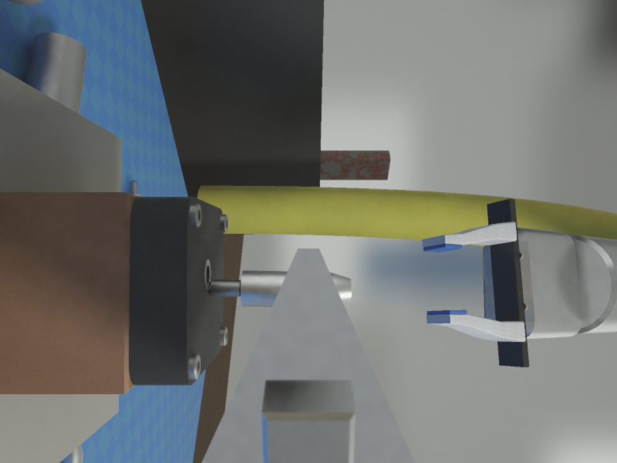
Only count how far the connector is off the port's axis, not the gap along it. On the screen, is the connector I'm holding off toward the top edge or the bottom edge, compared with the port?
bottom
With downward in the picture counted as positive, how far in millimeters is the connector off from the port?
+4.3 mm
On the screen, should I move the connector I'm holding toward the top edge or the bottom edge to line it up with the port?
top
